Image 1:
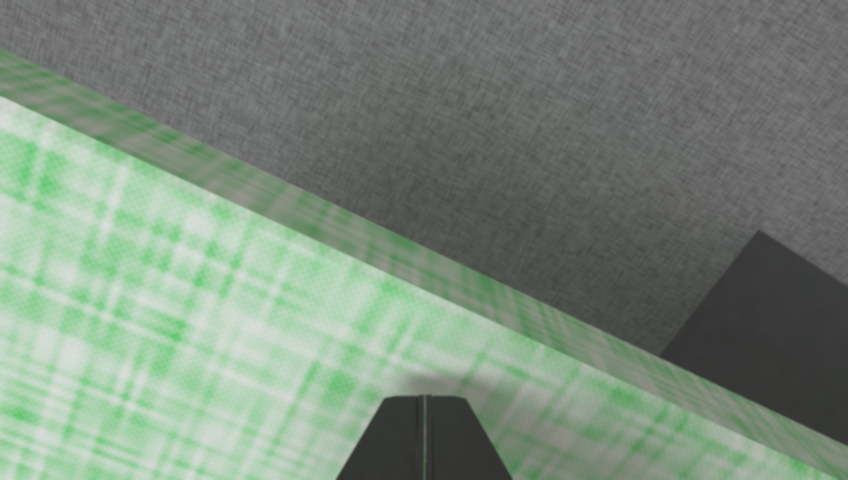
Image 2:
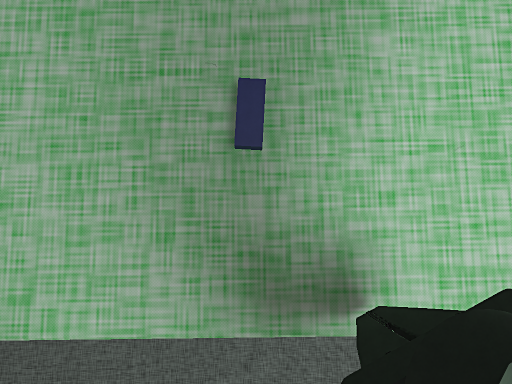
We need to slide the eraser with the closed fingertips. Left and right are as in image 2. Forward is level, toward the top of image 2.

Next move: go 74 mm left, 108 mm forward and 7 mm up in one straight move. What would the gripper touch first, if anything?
Nothing
